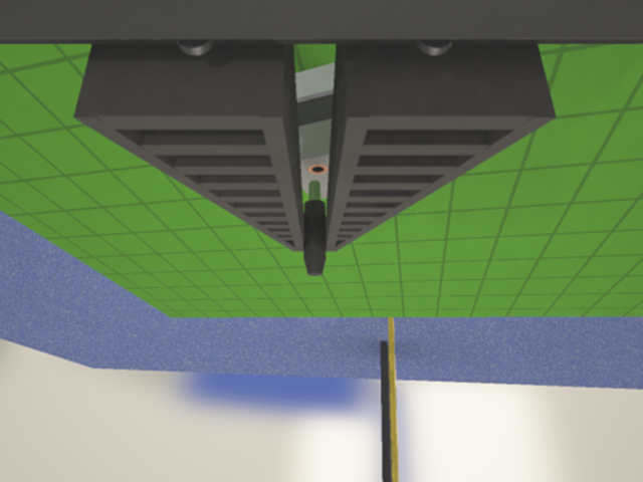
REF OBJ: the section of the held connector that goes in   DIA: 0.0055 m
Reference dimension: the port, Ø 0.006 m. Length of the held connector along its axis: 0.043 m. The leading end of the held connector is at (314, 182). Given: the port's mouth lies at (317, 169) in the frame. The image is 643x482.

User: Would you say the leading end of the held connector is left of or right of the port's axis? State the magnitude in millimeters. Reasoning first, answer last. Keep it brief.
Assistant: Leading end at (314, 182), port at (317, 169)
Gap along the axis ≈ 10.0 mm
Pushed straight in, it lands at (314, 162)
Its miss has a component of 3.3 px left
Scale that way ≈ 2.1 px/mm
Offset = 3.3 / 2.1 = 1.6 mm
=> 1.6 mm left
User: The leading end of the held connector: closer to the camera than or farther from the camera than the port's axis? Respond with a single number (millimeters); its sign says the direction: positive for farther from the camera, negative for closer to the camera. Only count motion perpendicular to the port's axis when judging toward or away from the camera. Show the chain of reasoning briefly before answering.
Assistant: Leading end at (314, 182), port at (317, 169)
Gap along the axis ≈ 10.0 mm
Pushed straight in, it lands at (314, 162)
Its miss has a component of 6.5 px closer to the camera
Scale that way ≈ 1.07 px/mm
Offset = 6.5 / 1.07 = 6.1 mm
=> -6.1
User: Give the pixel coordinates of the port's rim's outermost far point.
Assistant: (317, 172)
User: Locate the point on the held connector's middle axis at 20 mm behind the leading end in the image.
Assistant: (314, 222)
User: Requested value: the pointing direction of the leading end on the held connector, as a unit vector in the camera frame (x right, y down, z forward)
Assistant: [0.00, -0.95, 0.32]
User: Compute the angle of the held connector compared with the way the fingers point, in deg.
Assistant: 90
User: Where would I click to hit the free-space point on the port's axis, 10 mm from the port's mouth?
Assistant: (318, 188)
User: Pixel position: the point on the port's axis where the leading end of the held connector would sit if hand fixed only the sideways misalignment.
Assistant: (318, 188)
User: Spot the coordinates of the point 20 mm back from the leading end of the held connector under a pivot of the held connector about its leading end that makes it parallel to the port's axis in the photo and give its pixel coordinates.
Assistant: (314, 222)
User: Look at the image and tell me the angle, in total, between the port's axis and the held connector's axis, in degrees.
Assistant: 0
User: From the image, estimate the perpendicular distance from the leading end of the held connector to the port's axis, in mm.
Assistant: 6.3
